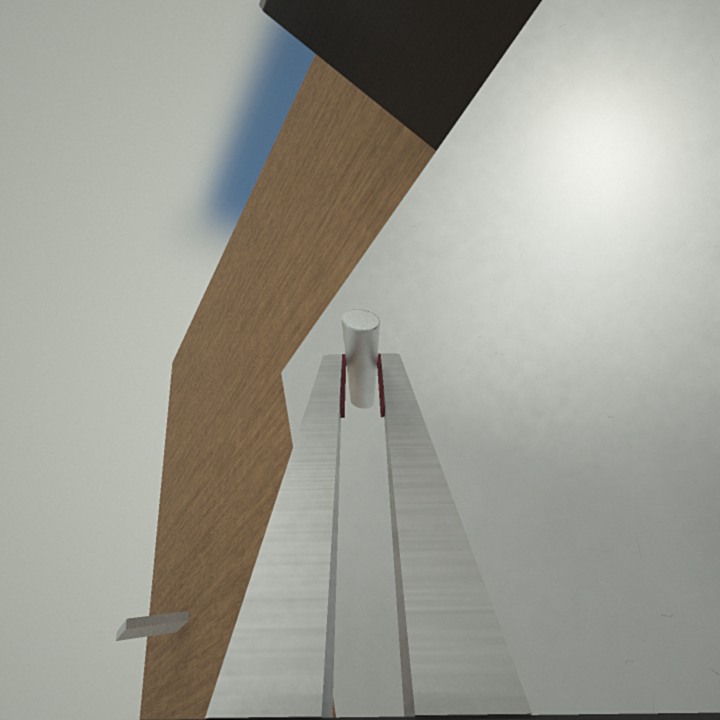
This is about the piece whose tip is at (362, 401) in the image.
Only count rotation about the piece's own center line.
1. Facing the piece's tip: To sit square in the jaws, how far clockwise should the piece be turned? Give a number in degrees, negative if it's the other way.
13

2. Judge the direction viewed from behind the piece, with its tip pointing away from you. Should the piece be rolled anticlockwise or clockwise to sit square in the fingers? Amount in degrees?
Anticlockwise, 13 deg
